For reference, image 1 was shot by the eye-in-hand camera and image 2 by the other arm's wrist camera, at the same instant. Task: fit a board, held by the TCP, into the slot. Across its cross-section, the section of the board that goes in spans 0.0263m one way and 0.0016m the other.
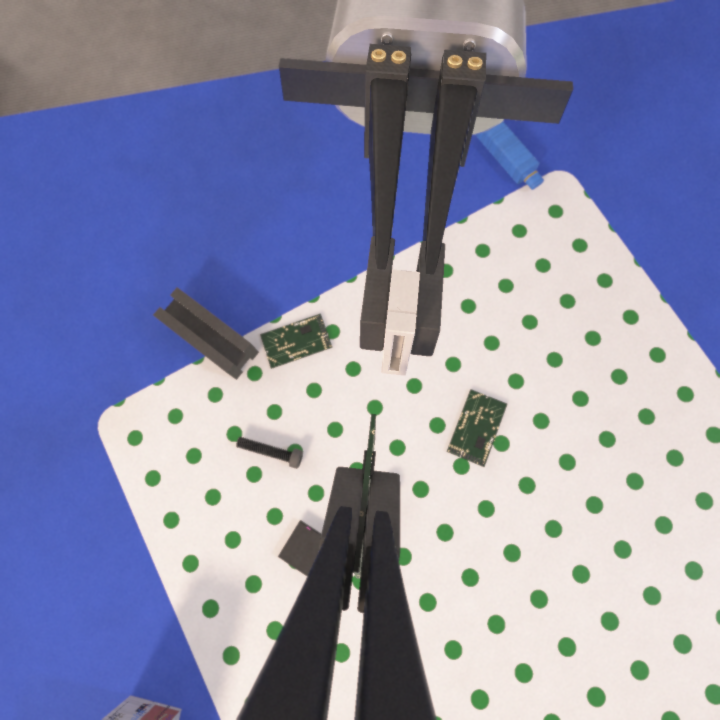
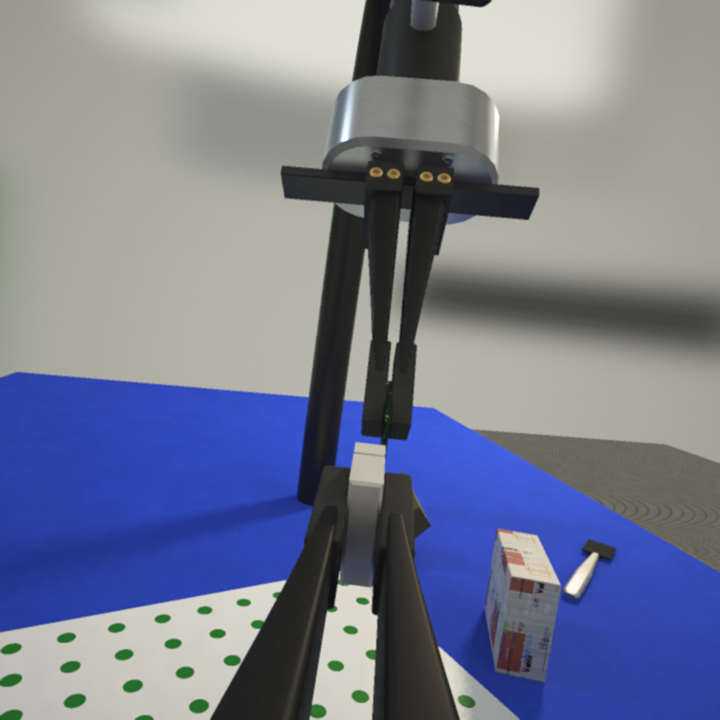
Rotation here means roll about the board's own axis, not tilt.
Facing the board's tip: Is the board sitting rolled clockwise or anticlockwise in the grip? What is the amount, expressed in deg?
2 deg clockwise
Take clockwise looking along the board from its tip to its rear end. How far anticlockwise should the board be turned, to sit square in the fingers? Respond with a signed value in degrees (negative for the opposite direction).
+2
